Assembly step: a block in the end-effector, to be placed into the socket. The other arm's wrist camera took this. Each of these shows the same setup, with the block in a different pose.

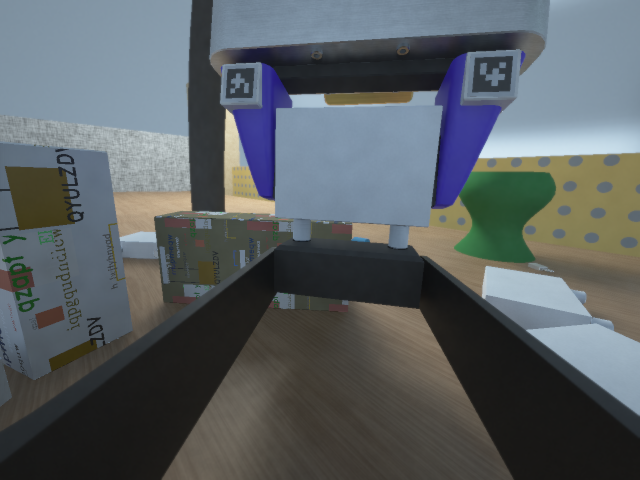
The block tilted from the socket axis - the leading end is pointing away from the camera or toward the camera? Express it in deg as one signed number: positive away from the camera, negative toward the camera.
0

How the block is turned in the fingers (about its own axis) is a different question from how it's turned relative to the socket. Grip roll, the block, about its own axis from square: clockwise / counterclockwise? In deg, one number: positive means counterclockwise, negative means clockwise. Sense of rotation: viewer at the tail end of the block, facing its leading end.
0

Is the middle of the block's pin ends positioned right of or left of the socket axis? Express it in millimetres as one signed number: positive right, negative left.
0.0

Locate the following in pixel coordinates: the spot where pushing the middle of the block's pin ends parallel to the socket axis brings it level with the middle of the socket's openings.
(348, 243)

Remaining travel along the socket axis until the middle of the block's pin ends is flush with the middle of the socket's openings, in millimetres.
0.2 mm

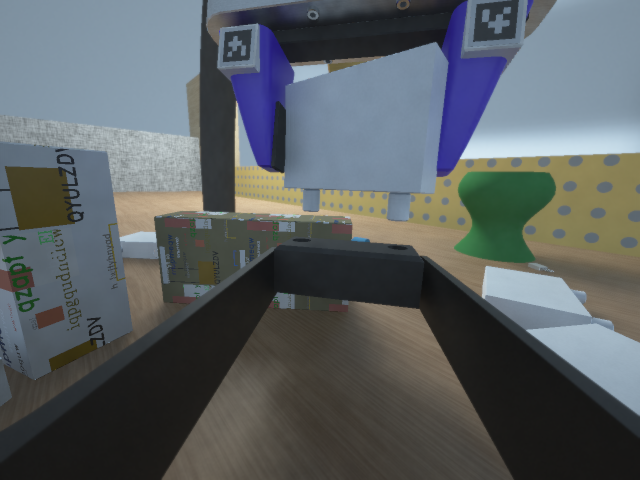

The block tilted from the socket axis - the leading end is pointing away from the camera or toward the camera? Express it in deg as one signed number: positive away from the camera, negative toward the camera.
0

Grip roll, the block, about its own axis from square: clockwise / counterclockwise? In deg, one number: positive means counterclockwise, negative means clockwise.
-24

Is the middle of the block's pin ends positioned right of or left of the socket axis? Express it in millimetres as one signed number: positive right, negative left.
-0.3

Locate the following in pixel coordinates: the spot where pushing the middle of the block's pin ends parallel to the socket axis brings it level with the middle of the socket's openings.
(347, 245)

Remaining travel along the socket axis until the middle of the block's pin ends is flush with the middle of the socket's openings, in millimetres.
13.7 mm

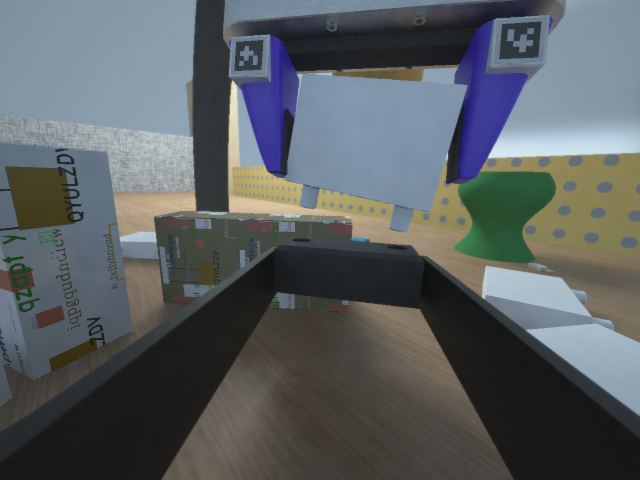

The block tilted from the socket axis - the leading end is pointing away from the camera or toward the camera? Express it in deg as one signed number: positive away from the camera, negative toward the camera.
1

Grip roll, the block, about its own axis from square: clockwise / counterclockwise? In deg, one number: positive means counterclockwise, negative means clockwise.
-11

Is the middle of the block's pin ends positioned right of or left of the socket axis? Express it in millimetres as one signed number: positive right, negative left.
0.2

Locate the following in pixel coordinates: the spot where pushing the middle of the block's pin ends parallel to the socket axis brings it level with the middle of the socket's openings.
(348, 242)

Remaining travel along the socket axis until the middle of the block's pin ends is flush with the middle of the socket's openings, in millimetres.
11.7 mm

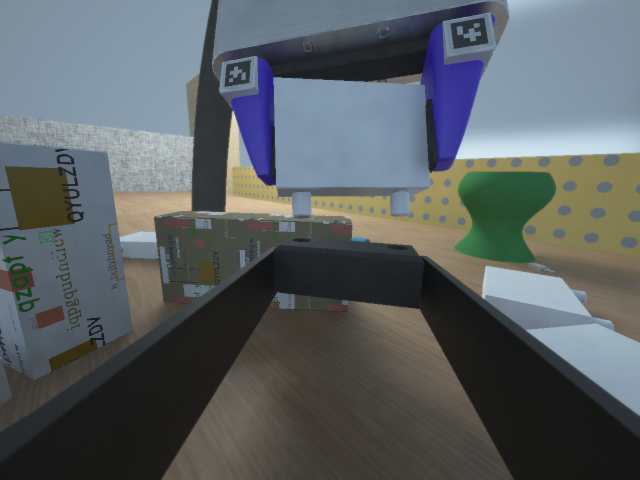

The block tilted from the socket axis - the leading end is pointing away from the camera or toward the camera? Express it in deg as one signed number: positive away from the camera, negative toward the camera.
-13

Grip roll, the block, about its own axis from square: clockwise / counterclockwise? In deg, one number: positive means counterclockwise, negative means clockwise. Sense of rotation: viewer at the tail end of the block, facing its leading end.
18

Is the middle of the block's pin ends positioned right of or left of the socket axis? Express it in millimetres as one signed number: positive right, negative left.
1.1

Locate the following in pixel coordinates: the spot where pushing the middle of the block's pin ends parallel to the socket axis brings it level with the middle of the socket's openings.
(350, 245)

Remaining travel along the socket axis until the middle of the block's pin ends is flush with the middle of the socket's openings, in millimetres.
13.2 mm

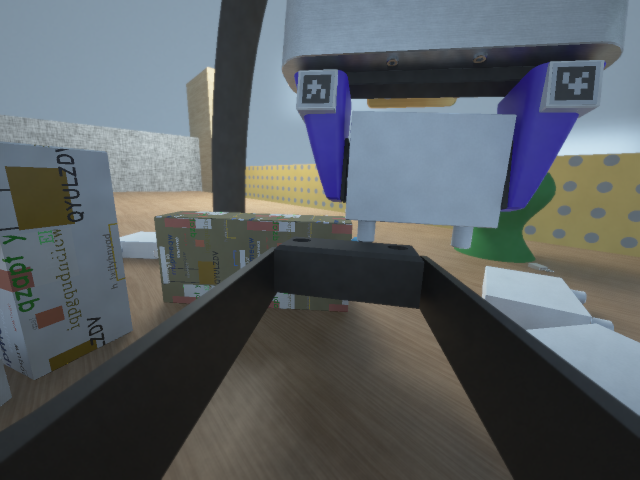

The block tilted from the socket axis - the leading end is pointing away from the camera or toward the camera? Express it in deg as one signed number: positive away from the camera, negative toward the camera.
0

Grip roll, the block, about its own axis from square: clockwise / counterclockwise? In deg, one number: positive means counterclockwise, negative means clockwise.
6

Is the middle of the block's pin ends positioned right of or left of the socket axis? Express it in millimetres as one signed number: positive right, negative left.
29.8

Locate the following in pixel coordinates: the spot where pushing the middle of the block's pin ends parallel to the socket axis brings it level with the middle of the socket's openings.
(412, 244)

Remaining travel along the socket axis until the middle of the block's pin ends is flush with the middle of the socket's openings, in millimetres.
0.3 mm

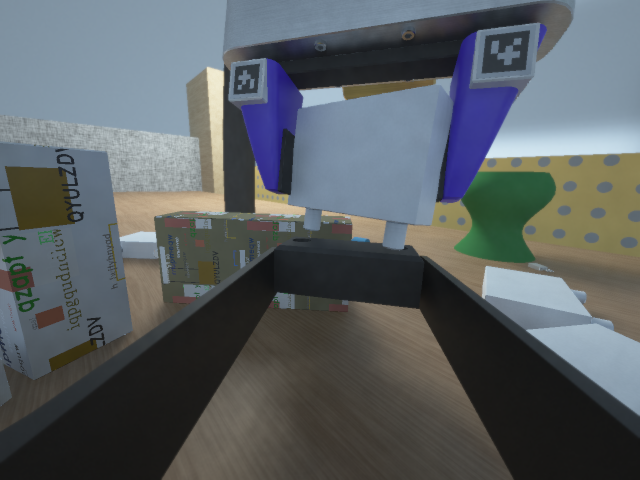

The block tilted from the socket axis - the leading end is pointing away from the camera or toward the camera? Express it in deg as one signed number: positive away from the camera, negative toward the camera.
-3

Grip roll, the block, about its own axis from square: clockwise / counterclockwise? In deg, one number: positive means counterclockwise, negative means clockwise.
-22

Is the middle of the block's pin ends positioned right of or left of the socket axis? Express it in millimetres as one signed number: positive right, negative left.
-0.5

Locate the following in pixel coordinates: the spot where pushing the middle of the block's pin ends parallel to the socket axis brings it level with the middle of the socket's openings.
(346, 244)

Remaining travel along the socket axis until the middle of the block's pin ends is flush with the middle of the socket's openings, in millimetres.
3.3 mm

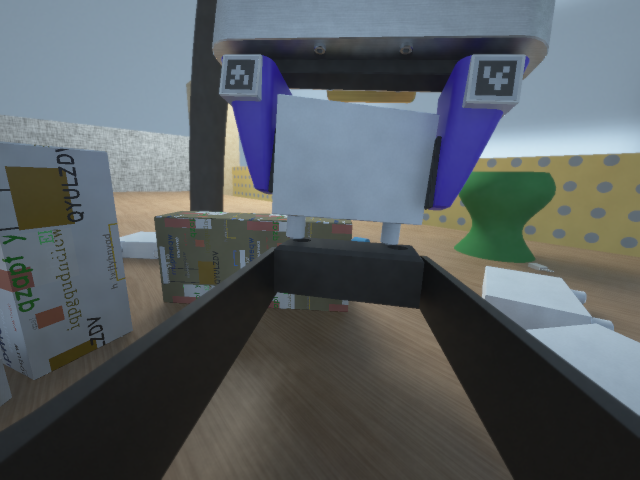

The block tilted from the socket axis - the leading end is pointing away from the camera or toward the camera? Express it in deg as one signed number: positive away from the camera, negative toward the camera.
0

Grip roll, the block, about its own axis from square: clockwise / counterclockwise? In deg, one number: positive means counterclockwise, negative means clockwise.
17

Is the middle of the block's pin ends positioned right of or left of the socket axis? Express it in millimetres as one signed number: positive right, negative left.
-2.5

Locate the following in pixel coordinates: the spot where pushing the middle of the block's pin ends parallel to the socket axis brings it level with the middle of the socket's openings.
(342, 243)

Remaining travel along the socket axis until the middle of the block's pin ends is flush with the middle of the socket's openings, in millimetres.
1.3 mm

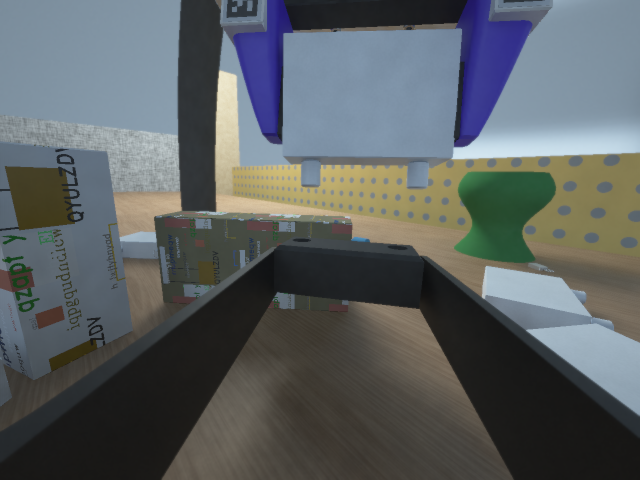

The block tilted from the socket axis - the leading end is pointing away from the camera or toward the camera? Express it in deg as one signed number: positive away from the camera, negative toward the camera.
-5

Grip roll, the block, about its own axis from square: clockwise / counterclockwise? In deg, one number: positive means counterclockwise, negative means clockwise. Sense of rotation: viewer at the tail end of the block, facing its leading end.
4

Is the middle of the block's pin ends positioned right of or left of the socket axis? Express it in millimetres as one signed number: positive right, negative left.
4.9

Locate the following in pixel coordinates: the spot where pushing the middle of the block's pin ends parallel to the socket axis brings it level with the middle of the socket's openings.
(358, 247)

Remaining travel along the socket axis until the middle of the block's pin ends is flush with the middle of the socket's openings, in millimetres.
26.0 mm
